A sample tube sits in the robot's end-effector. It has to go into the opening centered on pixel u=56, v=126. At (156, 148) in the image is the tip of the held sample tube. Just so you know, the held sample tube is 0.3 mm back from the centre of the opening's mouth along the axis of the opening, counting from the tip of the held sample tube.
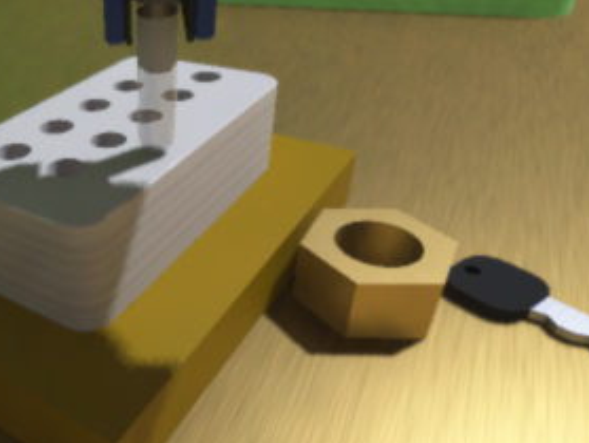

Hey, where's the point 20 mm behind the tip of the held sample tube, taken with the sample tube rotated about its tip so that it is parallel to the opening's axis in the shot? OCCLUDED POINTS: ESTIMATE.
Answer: (156, 62)

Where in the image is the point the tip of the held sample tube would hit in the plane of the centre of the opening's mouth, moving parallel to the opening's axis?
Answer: (156, 150)

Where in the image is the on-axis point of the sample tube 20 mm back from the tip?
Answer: (157, 68)

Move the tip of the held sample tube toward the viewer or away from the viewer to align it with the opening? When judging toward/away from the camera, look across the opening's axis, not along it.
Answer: Away

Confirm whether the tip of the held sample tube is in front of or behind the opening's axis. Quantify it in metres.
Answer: 0.017 m in front

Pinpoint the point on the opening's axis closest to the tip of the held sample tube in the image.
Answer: (56, 125)

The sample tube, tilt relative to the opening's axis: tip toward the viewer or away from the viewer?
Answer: Away

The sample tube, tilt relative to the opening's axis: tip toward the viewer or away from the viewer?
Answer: Away

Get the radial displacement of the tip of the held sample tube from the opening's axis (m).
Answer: 0.029
